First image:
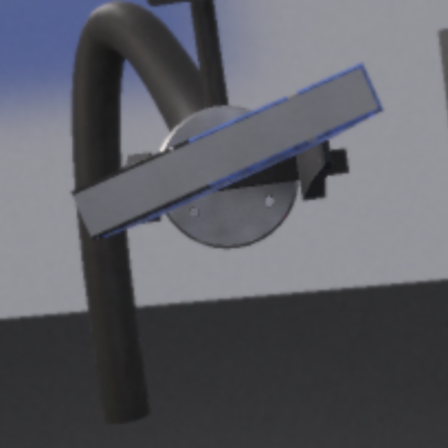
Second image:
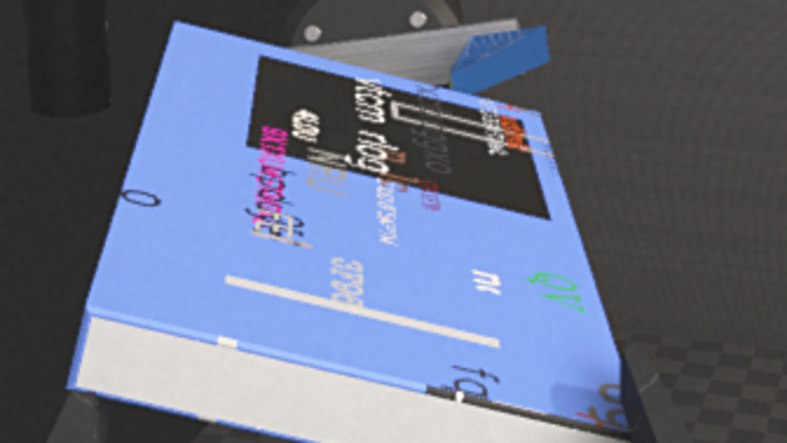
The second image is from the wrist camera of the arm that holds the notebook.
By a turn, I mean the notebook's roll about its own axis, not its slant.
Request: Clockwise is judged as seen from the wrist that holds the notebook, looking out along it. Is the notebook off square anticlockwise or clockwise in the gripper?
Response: Clockwise
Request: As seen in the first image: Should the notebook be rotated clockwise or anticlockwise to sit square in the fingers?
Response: Clockwise
